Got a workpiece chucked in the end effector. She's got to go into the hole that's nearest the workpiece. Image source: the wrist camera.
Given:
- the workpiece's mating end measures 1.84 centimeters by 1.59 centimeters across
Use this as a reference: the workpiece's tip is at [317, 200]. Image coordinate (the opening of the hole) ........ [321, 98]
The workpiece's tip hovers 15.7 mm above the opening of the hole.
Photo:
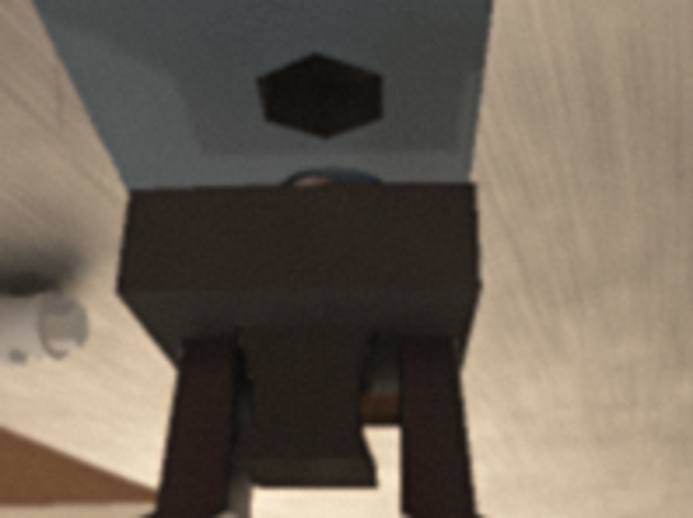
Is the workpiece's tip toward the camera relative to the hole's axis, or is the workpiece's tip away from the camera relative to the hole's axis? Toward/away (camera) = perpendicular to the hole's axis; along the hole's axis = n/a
Away
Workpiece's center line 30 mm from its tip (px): [310, 402]
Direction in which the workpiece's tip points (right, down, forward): [0.00, -0.95, 0.32]
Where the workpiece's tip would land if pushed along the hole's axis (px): [321, 114]
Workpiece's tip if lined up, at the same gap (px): [317, 185]
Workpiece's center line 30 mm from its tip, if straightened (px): [310, 400]
